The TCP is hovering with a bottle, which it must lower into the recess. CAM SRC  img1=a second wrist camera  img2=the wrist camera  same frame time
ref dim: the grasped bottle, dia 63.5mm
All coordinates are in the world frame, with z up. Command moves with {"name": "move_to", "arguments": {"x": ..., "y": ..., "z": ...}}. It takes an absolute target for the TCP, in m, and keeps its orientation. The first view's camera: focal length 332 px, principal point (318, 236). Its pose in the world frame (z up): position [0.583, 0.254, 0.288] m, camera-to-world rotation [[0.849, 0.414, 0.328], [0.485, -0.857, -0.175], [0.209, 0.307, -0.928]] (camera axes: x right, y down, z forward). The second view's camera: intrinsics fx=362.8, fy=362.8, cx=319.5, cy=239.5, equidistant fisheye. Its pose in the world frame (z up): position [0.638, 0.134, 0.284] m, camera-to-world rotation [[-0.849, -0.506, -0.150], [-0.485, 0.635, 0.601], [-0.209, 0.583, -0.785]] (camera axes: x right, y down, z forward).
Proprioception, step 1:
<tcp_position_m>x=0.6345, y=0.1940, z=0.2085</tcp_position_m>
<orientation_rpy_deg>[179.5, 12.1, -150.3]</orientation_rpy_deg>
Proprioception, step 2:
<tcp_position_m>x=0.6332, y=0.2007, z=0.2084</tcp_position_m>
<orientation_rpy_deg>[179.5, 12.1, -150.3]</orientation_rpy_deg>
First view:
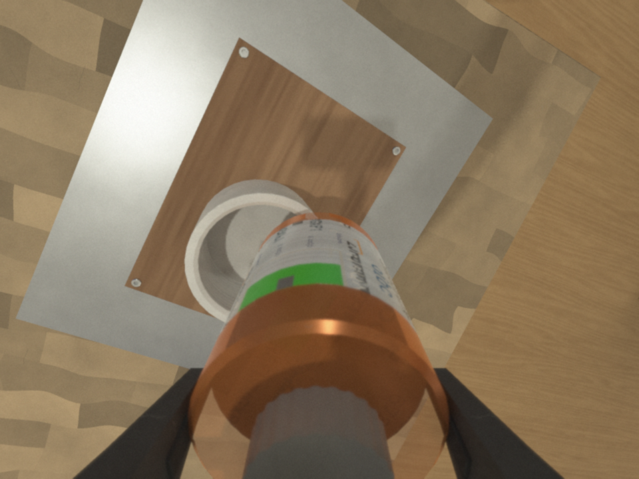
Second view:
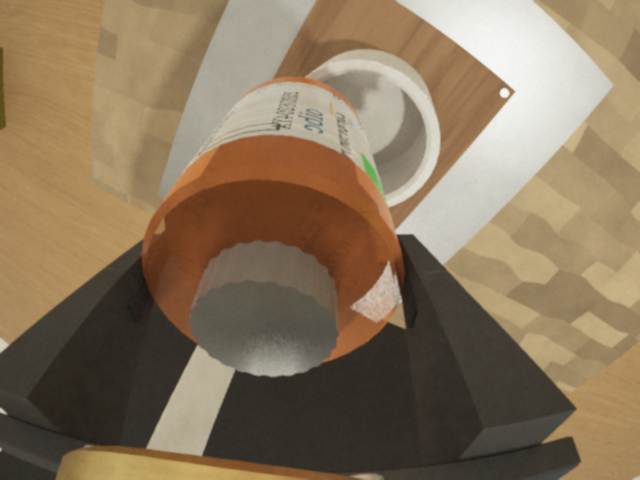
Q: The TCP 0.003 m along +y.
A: {"name": "move_to", "arguments": {"x": 0.6332, "y": 0.2037, "z": 0.2084}}
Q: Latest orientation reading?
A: [179.5, 12.1, -150.3]
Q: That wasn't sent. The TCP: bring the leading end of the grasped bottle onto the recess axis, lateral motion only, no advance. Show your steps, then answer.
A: Now at x=0.6332, y=0.2007, z=0.2084
Move by x=-0.0242, y=-0.0132, z=0.0000
x: 0.6332 - 0.0242 = 0.6090
y: 0.2007 - 0.0132 = 0.1875
z: 0.2084 + 0.0000 = 0.2084
So: {"name": "move_to", "arguments": {"x": 0.6090, "y": 0.1875, "z": 0.2084}}
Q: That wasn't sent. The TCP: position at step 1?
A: x=0.6345, y=0.1940, z=0.2085
